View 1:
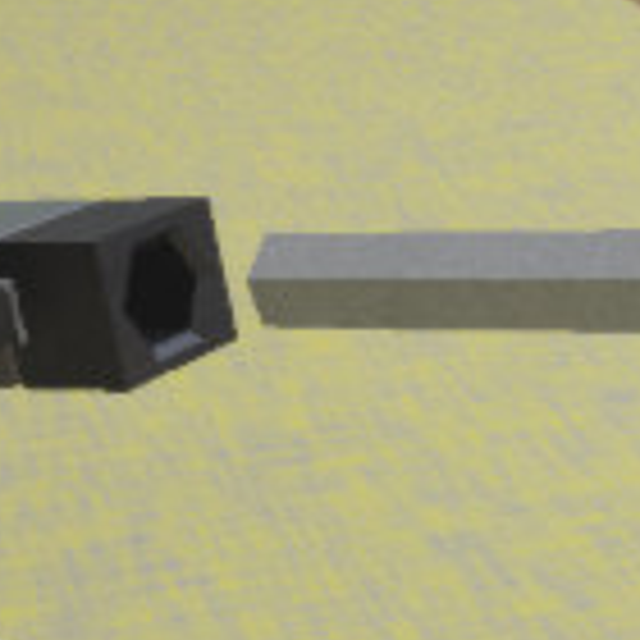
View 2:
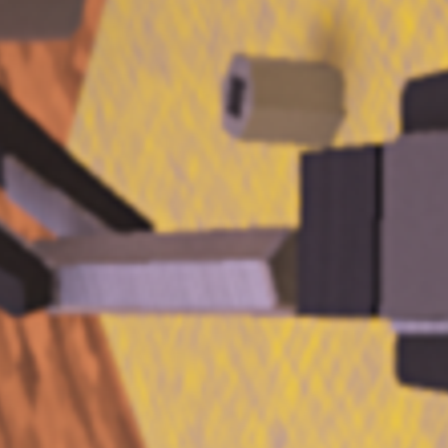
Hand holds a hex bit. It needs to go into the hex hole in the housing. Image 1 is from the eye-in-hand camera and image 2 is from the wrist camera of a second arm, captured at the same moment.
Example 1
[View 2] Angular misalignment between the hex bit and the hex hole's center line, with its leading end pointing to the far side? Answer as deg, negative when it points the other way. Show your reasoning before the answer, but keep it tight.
Leading end at (301, 271)
30 mm back along its center line: (144, 274)
If it were straight, that would be at (144, 274)
The difference has a component of 0.0 px to the far side
At about 8.53 px/mm, that's 0.0 / 8.53 = 0.0 mm
Its tail end leans asin(0.0 / 30) = 0° that way
Answer: 0
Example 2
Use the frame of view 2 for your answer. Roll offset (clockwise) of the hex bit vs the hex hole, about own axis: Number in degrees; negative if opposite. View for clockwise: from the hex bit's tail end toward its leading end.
+19
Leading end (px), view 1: (276, 281)
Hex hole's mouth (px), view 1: (169, 292)
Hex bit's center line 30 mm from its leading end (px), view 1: (584, 282)
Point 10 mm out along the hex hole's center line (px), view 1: (263, 292)
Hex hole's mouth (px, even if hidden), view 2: (358, 237)
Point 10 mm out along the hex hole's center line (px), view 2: (297, 240)
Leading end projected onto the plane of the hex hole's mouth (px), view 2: (356, 270)
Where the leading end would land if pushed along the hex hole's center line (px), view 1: (191, 281)
